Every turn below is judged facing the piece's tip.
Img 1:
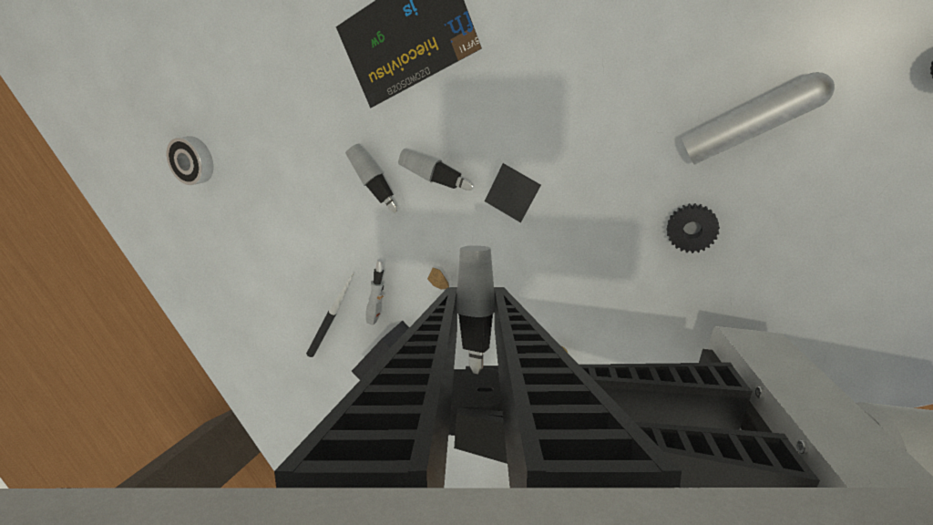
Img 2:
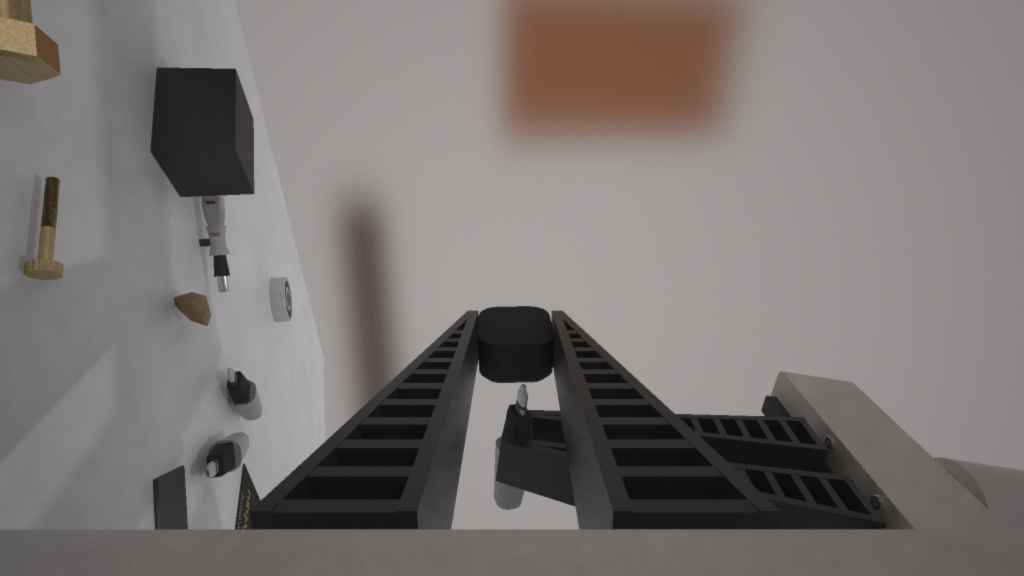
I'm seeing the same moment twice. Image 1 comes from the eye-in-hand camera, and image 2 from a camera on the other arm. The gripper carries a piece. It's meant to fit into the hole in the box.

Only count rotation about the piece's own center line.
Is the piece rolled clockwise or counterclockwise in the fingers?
Counterclockwise
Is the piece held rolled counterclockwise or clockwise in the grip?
Counterclockwise
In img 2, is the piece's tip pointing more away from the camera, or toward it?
Toward
